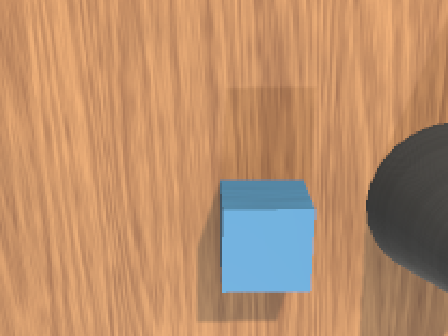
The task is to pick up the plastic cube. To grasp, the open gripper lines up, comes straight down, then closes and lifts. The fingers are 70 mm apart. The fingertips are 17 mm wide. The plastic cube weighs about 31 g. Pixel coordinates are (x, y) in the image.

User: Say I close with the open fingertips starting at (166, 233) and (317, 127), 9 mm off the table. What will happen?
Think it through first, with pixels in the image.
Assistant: Way in: clear.
The fingers overlap it by 24 mm from their tips.
They only catch its edge, so the first finger pushes it aside.
Answer: A finger catches its edge, and pushes it aside.
